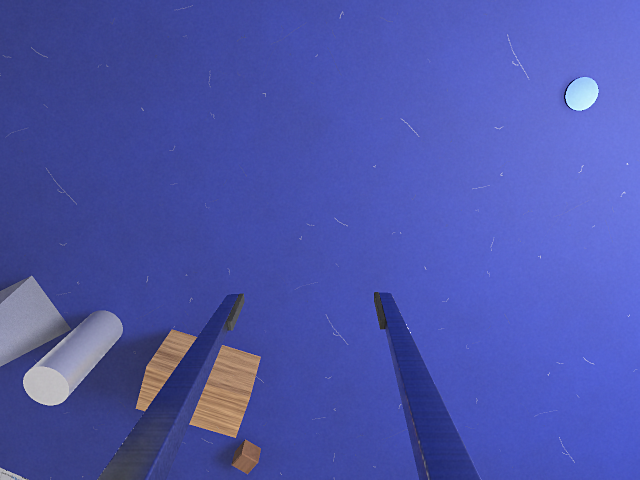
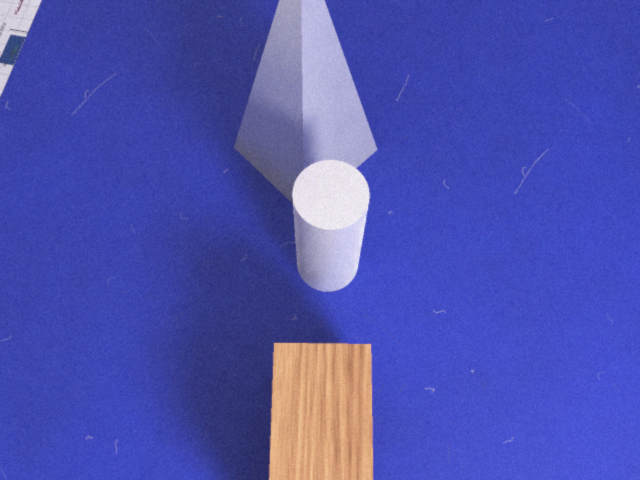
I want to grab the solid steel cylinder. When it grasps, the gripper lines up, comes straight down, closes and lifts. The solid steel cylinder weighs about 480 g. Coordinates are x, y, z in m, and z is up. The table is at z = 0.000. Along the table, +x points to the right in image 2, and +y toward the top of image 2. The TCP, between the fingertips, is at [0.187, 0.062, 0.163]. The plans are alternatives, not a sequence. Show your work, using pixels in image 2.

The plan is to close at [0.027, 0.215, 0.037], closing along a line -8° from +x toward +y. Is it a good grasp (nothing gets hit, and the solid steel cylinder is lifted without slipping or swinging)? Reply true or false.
Open fingertips: [273, 200] and [387, 214]
Their height above the table: 0.037 m
Way in: clear.
The fingers overlap it by 0.044 m from their tips.
They meet a corner or a slope.
That's too steep for friction to hold.
Answer: false

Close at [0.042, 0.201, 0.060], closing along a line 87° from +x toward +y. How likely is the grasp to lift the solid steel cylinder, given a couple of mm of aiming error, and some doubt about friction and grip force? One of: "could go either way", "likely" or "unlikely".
Open fingertips: [362, 273] and [367, 159]
Their height above the table: 0.060 m
Way in: clear.
The fingers overlap it by 0.021 m from their tips.
They meet a corner or a slope.
That's too steep for friction to hold.
Answer: unlikely

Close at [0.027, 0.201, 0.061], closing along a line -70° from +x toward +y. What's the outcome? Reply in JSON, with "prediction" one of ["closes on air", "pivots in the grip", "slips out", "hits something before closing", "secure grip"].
Open fingertips: [310, 163] and [353, 271]
Their height above the table: 0.061 m
Way in: clear.
The fingers overlap it by 0.021 m from their tips.
Width at the pads: 0.030 m
Once gripped, the pads press on it head-on.
Weight: about 480 g
Center of mass: [329, 232], 0.001 m horizontally from the middle of where it's gripped
The pads can hold that.
Answer: {"prediction": "secure grip"}

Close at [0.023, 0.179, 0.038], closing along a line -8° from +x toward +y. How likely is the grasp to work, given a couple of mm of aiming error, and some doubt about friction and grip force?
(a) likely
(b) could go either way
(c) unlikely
Open fingertips: [260, 272] and [379, 287]
Their height above the table: 0.038 m
Way in: clear.
Between the pads: nothing. They close 0.005 m to the side of it.
Answer: c

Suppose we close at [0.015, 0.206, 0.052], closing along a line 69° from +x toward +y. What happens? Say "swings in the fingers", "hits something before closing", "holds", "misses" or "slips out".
Open fingertips: [281, 267] and [325, 163]
Their height above the table: 0.052 m
Way in: clear.
The fingers overlap it by 0.029 m from their tips.
They meet a corner or a slope.
That's too steep for friction to hold.
Answer: slips out

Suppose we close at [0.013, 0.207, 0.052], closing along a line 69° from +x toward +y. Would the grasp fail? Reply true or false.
Open fingertips: [275, 264] and [319, 161]
Their height above the table: 0.052 m
Way in: clear.
The fingers overlap it by 0.029 m from their tips.
They only catch its edge, so the first finger pushes it aside.
Answer: true
